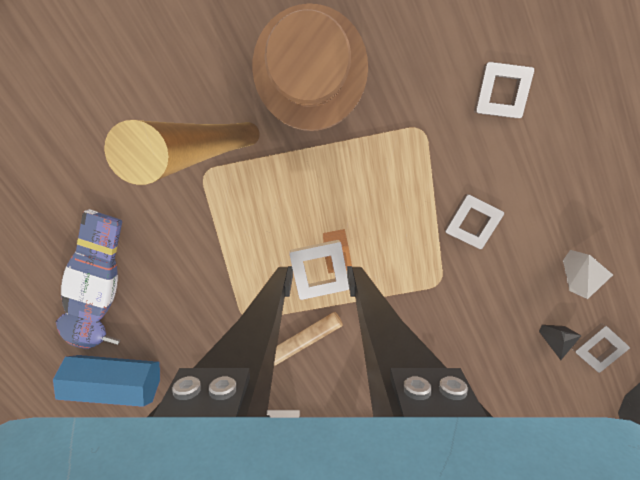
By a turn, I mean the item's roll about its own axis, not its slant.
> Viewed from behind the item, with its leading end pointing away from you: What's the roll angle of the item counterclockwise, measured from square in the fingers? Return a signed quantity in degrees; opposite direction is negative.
11
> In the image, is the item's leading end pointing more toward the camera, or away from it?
away
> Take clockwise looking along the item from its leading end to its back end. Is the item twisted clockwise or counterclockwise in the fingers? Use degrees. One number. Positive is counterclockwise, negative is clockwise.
-11
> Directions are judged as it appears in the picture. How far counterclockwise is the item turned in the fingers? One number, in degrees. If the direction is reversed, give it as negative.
11
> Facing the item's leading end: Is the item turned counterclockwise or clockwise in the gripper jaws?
clockwise
